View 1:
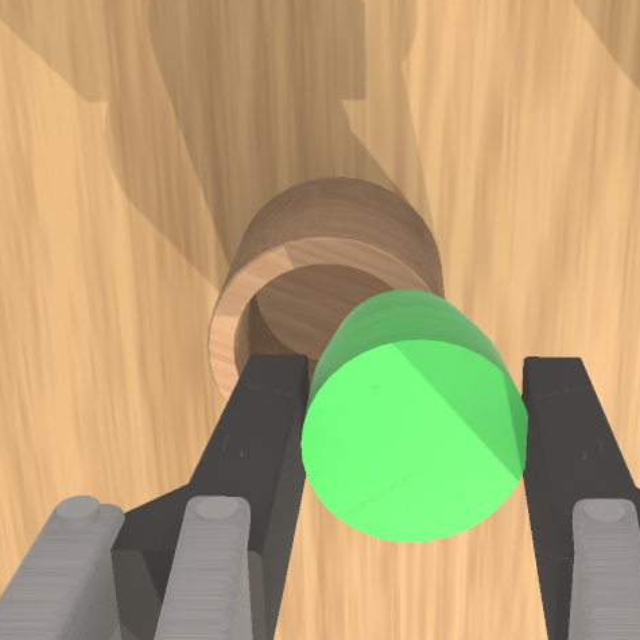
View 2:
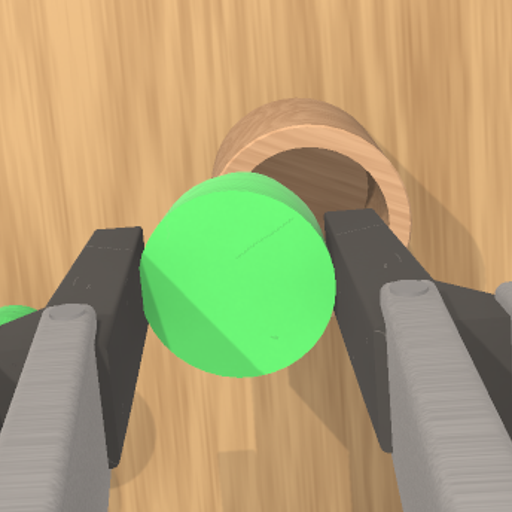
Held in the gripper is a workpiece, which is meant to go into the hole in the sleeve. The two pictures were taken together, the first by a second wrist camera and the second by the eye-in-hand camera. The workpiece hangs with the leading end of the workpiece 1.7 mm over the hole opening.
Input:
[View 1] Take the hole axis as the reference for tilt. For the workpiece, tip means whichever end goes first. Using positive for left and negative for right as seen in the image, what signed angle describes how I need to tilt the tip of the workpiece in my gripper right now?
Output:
-3.0°
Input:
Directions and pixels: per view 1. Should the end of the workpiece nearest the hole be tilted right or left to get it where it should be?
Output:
right
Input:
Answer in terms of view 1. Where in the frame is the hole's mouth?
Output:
(328, 353)
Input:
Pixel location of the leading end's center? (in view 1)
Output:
(404, 357)
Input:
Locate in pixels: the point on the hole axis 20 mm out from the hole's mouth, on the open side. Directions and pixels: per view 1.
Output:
(321, 407)
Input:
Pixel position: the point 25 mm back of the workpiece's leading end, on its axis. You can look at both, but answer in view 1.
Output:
(414, 428)
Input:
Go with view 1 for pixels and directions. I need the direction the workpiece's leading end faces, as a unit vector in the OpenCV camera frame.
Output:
[-0.09, -0.39, 0.92]
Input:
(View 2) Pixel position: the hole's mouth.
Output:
(308, 225)
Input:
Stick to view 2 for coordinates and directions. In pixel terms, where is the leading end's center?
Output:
(244, 231)
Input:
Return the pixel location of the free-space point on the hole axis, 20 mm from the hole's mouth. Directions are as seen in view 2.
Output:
(316, 257)
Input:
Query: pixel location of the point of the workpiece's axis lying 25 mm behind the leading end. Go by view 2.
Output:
(237, 275)
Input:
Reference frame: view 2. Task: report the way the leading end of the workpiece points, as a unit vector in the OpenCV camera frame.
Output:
[0.14, -0.19, 0.97]
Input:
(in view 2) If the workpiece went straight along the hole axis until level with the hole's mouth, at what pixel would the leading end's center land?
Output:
(244, 229)
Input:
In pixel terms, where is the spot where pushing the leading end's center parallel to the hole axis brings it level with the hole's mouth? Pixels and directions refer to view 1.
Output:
(404, 353)
